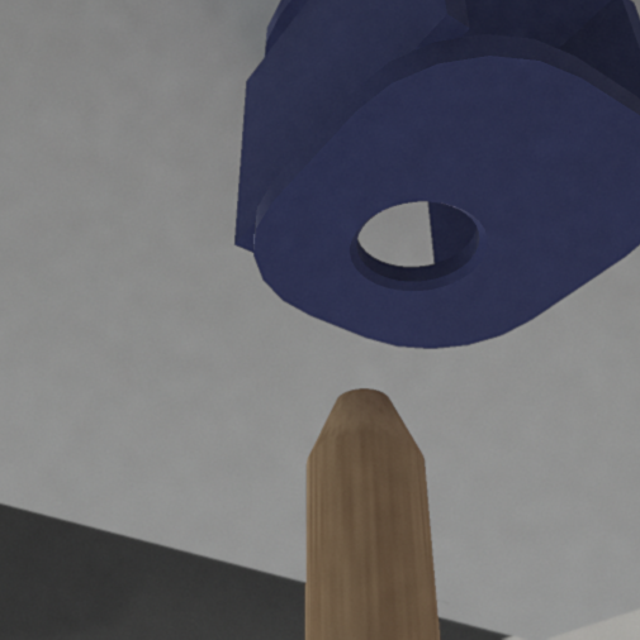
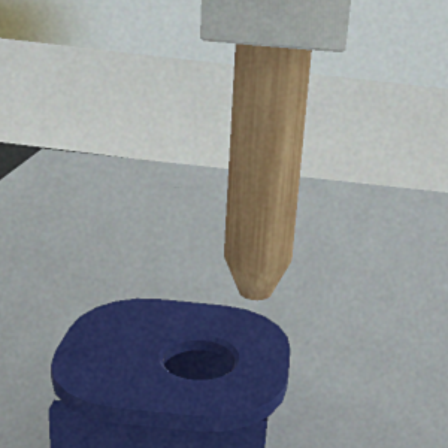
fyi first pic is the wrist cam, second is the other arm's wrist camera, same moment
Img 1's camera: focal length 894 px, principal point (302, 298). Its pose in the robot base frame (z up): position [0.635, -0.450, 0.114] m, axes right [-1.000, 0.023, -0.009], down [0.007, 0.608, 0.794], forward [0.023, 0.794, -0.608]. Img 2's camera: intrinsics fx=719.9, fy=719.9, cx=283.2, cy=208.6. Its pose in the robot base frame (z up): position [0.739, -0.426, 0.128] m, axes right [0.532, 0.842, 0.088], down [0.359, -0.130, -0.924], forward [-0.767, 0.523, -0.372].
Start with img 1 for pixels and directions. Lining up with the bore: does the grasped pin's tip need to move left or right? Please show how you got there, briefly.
Tip at (363, 403), bore at (418, 249)
Gap along the axis ≈ 17.4 mm
Pushed straight in, it lands at (358, 289)
Its miss has a component of 61.9 px left
Scale that way ≈ 7.78 px/mm
Offset = 61.9 / 7.78 = 8.0 mm
Final answer: right
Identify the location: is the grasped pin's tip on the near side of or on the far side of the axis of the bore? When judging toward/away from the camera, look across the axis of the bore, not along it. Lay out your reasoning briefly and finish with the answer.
Img 1: tip at (363, 403), bore at (418, 249)
Img 2: tip at (255, 292), bore at (199, 356)
Let g be the gap along the axis, d the offset away from img 1's camera, and s the offset to the right in img 1
s ≈ -8.0 mm
In img 1 it looks 17.9 mm out along the axis: 0.76 g + 0.65 d + 0.03 s = 17.9
In img 2 it looks 10.6 mm across the axis (right is positive): 0.84 d - 0.55 s = 10.6
Solving: g = 17.6 mm, d = 7.4 mm
Final answer: far side
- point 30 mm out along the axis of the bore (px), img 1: (438, 466)
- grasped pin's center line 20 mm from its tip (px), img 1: (369, 563)
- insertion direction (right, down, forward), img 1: [0.01, -0.79, 0.61]
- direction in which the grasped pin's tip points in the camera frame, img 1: [0.01, -0.79, 0.61]
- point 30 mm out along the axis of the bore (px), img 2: (206, 228)
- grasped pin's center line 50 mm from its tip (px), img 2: (273, 44)
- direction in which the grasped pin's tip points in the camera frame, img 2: [-0.08, 0.92, 0.37]
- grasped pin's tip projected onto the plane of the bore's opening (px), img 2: (249, 364)
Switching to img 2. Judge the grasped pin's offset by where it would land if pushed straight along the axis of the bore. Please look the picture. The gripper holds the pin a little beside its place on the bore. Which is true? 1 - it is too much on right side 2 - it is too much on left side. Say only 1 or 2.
1
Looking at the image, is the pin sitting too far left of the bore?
No
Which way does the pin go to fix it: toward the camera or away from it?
Away from the camera, 2.1 mm.
